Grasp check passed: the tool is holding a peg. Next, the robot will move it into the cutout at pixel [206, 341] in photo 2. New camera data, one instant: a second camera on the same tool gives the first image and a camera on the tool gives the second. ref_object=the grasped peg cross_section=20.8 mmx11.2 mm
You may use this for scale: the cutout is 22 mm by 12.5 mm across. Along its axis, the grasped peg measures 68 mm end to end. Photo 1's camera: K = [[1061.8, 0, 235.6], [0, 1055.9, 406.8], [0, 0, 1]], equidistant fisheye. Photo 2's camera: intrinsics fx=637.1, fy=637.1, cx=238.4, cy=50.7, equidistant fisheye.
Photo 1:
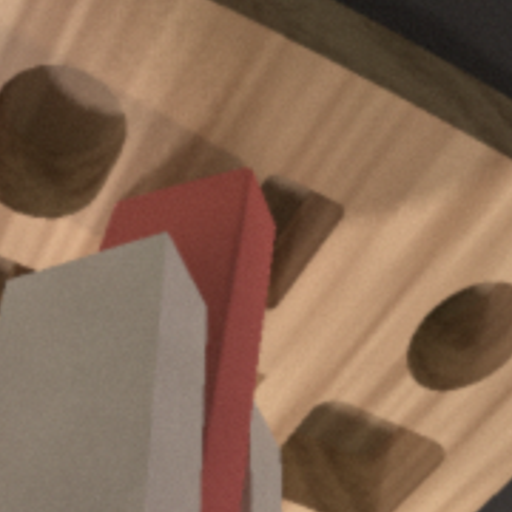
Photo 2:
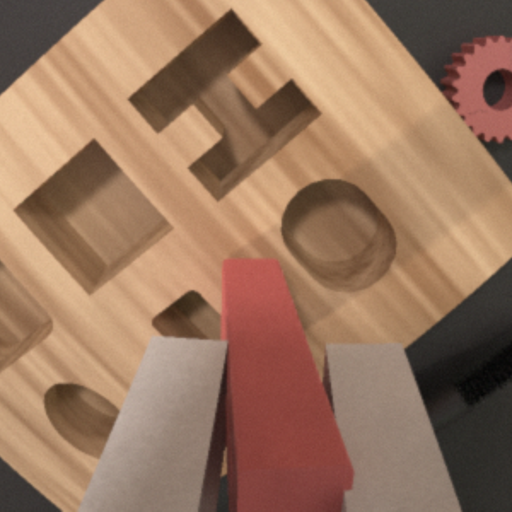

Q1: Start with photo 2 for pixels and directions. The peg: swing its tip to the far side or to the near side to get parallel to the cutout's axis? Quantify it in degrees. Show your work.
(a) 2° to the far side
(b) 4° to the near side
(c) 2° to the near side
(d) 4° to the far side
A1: Tip at (249, 307)
50 mm back along its center line: (274, 448)
If it were straight, that would be at (255, 459)
The difference has a component of 10.9 px to the near side
At about 5.88 px/mm, that's 10.9 / 5.88 = 1.9 mm
Its rear end leans asin(1.9 / 50) = 2° that way, so its tip points to the far side
So: c

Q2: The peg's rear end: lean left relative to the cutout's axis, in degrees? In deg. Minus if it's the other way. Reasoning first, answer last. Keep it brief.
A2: Tip at (249, 307)
50 mm back along its center line: (274, 448)
If it were straight, that would be at (255, 459)
The difference has a component of 18.1 px right
At about 7.88 px/mm, that's 18.1 / 7.88 = 2.3 mm
Its rear end leans asin(2.3 / 50) = 3° that way, so its tip points left
So: -3

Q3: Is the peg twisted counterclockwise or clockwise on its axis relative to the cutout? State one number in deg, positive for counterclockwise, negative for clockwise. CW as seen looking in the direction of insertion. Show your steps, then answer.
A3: Across its tip, its midline runs from (221, 306) to (277, 306)
Matched to the cutout, that would run from (228, 323) to (271, 289)
So it's rolled about 42° clockwise
So: -42

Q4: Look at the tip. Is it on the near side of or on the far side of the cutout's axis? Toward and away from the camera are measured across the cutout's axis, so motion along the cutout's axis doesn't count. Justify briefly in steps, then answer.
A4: Photo 2: tip at (249, 307), cutout at (206, 341)
Photo 1: tip at (194, 217), cutout at (272, 245)
Let g be the gap along the axis, d the offset away from photo 2's camera, and s the offset to the right in photo 2
s ≈ 8.3 mm
In photo 2 it looks -7.8 mm out along the axis: 0.46 g + 0.89 d - 0.06 s = -7.8
In photo 1 it looks -3.6 mm out along the axis: 0.58 g - 0.27 d - 0.77 s = -3.6
Solving: g = 0.8 mm, d = -8.6 mm
So: Near side
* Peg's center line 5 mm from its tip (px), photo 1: (189, 236)
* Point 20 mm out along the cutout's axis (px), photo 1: (268, 335)
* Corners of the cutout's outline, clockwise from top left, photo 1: (271, 170), (349, 208), (272, 313), (198, 280)
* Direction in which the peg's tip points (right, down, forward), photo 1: [0.10, -0.67, 0.73]
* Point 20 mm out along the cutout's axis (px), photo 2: (201, 391)
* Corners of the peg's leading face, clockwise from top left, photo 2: (222, 258), (279, 258), (275, 352), (220, 352)
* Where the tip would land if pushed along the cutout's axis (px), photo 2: (249, 305)
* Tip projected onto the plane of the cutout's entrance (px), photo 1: (194, 214)

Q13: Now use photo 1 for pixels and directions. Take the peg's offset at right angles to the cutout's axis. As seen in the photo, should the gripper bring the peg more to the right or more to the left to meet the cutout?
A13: It should bring it more to the right.

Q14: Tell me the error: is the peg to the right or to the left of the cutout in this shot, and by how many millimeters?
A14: To the left, 11.3 millimeters
